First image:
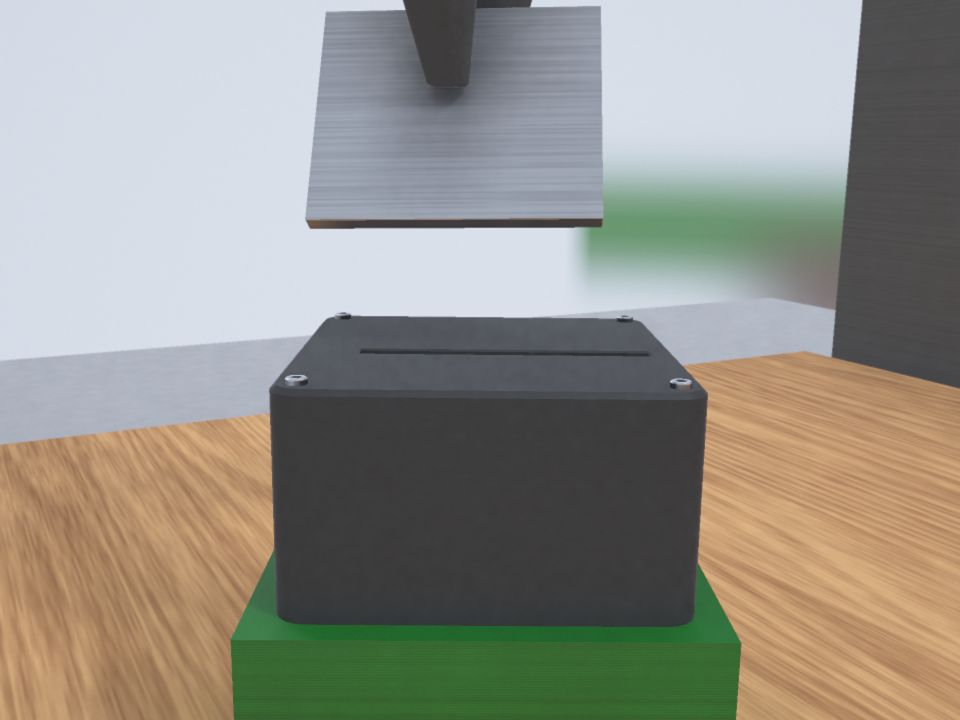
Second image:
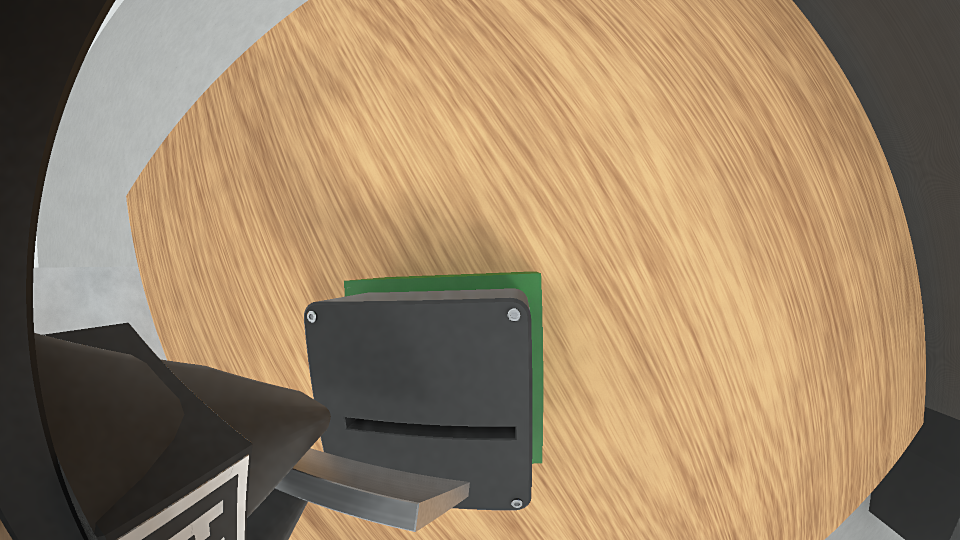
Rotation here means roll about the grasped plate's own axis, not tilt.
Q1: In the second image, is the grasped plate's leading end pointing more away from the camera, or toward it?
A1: away
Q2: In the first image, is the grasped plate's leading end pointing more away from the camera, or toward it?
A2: toward
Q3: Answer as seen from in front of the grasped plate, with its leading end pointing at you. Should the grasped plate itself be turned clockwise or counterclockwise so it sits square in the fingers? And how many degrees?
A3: counterclockwise, 23 degrees
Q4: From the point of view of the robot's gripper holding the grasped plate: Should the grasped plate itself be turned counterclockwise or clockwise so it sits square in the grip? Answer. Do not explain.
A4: clockwise
